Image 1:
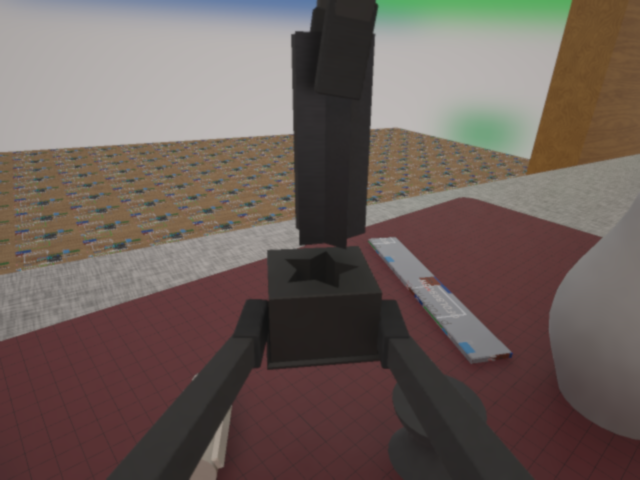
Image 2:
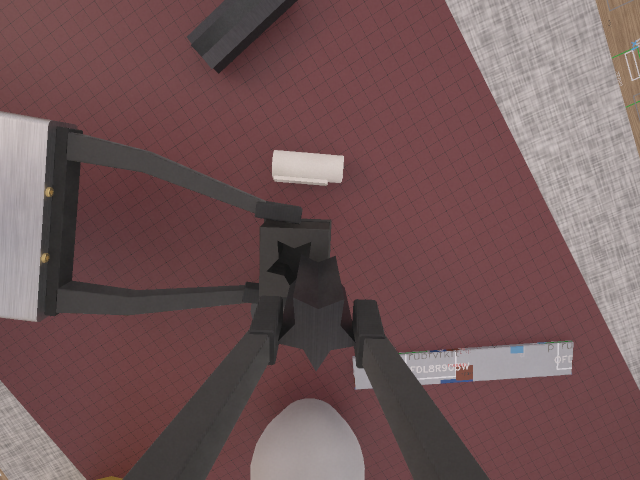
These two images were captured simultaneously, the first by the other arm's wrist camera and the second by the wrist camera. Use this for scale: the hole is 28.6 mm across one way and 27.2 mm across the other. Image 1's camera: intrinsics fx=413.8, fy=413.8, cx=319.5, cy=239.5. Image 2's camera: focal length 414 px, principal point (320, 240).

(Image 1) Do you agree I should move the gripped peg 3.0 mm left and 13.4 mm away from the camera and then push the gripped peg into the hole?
Not yet. That move goes the wrong way. Shift the gripped peg 3.0 mm left and 13.4 mm toward the camera. Then push it straight in.
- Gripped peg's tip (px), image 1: (328, 235)
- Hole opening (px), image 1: (319, 268)
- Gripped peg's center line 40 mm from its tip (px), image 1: (329, 129)
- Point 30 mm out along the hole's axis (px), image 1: (320, 189)
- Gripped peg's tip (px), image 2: (317, 277)
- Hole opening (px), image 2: (293, 263)
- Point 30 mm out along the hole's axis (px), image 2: (289, 279)
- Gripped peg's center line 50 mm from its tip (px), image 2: (317, 311)
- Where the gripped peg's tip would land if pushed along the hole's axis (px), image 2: (317, 273)
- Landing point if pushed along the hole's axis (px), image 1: (327, 252)

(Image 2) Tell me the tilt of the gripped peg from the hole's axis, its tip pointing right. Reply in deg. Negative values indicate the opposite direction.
-1
